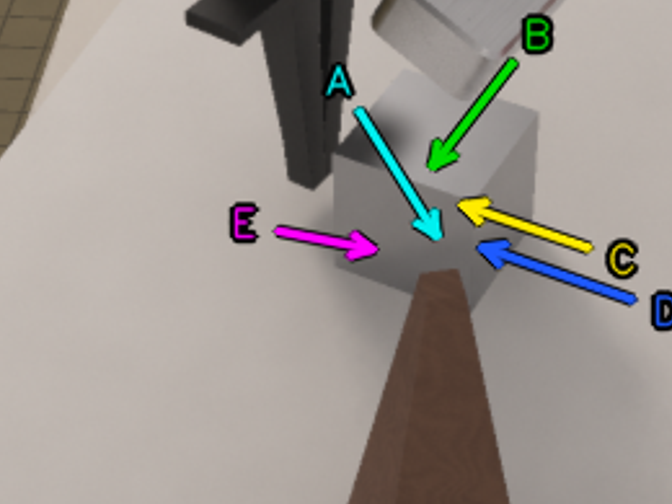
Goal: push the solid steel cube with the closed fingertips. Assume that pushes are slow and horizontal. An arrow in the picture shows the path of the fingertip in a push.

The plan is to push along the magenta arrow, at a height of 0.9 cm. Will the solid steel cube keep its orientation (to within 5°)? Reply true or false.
false
